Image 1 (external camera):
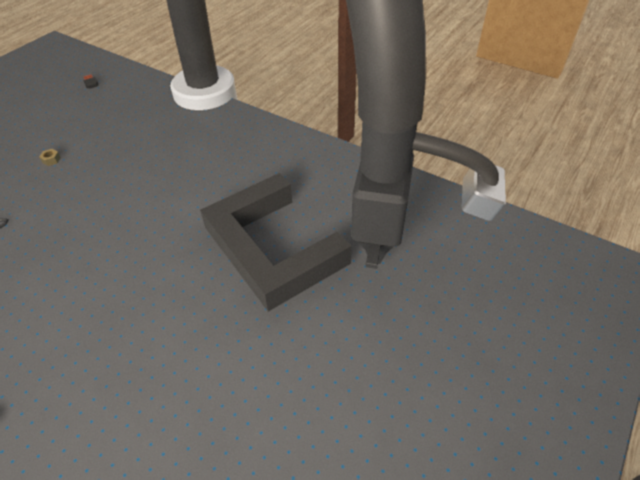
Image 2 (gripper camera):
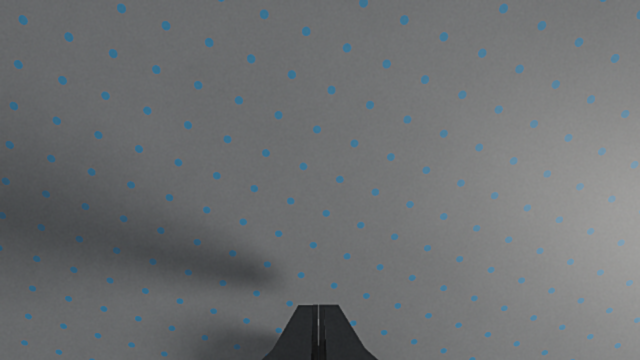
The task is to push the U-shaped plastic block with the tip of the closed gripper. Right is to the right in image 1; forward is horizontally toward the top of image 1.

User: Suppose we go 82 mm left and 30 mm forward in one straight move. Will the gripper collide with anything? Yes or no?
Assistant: Yes
